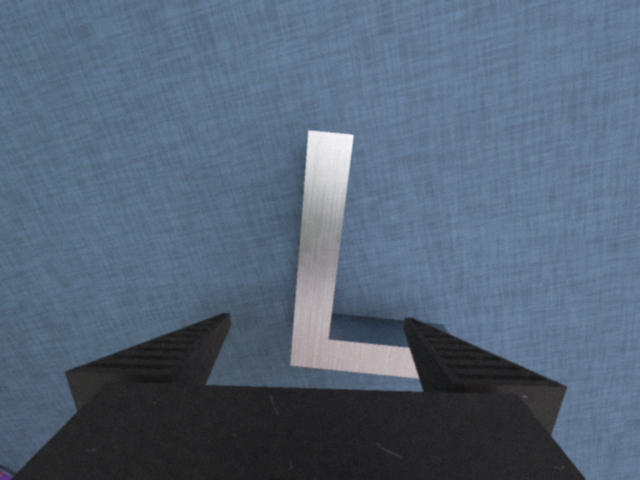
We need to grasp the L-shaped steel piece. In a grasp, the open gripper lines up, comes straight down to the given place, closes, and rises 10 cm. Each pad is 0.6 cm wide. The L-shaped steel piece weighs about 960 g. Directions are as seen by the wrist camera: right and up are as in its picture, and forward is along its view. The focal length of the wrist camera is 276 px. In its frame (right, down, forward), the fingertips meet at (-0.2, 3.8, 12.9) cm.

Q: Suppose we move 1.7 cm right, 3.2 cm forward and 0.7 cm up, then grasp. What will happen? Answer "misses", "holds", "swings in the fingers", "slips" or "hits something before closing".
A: holds

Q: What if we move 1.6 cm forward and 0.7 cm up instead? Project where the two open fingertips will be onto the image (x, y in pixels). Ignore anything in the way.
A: (240, 297) and (394, 300)

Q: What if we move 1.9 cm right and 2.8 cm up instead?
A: (271, 259) and (445, 262)

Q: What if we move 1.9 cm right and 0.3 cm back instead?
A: (270, 320) and (448, 325)
